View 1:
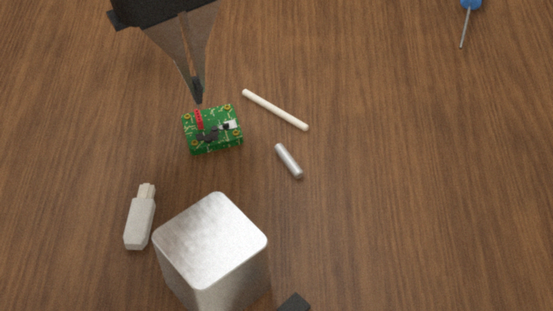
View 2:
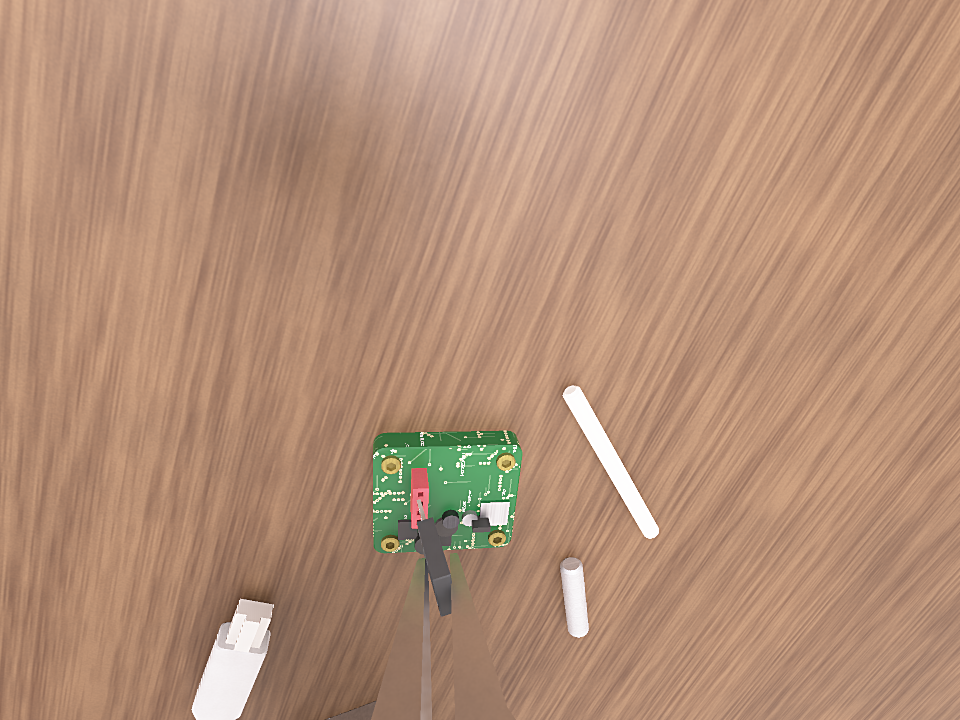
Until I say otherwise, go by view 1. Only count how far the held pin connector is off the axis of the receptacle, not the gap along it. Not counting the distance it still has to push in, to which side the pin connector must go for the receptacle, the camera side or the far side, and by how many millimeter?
To the camera side, 4.7 mm.
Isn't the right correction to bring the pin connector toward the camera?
Yes
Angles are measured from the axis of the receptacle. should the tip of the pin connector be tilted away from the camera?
no
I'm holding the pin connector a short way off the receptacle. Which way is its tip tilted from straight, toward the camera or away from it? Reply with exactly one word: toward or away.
away
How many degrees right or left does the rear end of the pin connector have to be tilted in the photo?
9° left.
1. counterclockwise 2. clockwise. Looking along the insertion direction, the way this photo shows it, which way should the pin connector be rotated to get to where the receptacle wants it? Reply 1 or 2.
2
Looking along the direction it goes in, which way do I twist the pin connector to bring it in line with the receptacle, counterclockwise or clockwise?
Twist it 11° clockwise.
